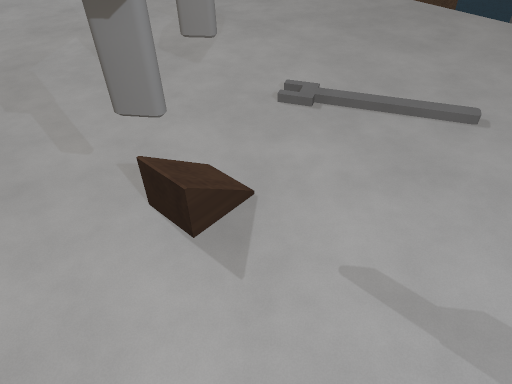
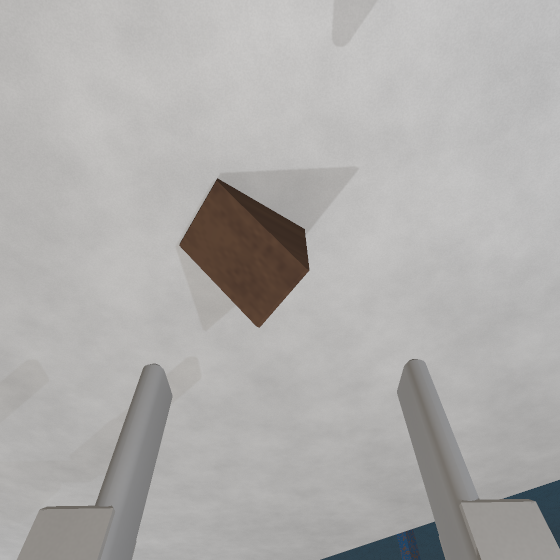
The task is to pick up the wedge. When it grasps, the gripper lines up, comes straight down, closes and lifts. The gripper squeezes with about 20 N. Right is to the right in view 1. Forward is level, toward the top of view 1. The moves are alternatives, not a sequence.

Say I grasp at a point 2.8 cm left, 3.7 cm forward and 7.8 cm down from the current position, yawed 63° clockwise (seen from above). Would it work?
No.

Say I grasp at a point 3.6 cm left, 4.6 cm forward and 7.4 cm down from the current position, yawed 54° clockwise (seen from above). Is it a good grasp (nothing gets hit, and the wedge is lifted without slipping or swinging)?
No

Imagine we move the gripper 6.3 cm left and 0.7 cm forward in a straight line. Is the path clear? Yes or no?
Yes

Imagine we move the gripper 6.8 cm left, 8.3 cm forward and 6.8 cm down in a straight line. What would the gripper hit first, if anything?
Nothing

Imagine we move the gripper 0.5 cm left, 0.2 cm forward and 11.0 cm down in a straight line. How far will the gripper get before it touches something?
About 8.8 cm
